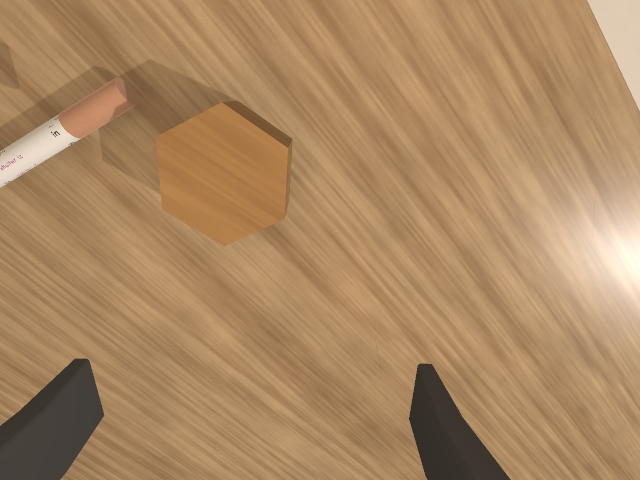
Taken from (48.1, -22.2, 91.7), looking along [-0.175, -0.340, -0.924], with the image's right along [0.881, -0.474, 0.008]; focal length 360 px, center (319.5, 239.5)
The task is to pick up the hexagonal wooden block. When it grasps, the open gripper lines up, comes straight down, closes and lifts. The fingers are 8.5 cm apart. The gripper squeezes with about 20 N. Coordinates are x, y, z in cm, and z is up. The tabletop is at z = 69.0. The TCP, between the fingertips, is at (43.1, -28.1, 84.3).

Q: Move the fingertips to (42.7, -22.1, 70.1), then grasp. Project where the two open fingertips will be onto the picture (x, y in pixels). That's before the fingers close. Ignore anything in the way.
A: (159, 134) and (306, 138)

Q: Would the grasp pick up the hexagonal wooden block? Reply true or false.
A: true
